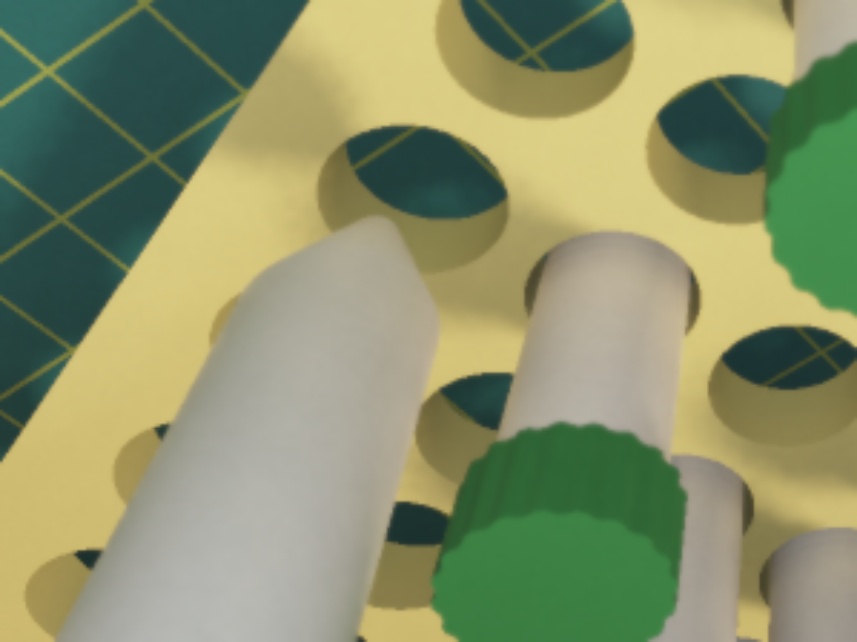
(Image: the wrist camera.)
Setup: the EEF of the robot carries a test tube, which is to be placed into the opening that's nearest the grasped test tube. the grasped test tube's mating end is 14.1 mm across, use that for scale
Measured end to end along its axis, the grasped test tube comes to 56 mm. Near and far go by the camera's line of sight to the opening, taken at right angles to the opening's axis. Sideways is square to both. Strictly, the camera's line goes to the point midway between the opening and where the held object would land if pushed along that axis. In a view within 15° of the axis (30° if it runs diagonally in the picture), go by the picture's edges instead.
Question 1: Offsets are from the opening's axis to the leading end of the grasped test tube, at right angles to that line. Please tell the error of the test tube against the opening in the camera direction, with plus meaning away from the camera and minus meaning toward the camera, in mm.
-3.0 mm

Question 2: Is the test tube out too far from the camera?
No

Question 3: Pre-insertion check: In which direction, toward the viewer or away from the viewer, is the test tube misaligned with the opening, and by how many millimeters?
Toward the viewer, 3.0 mm

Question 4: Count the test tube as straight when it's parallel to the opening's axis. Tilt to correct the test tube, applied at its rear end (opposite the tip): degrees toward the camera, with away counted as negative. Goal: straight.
-7.3°

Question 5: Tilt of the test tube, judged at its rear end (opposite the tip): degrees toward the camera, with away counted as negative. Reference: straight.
7.3°

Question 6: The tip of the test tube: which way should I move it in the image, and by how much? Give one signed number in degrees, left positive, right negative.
-2.2°

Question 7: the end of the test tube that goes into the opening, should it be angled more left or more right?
right

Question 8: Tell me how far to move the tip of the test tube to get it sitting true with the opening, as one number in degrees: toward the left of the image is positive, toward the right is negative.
-2.2°

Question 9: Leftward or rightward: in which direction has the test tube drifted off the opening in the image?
Leftward

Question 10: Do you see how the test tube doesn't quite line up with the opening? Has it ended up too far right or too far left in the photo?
It's ended up too far left.
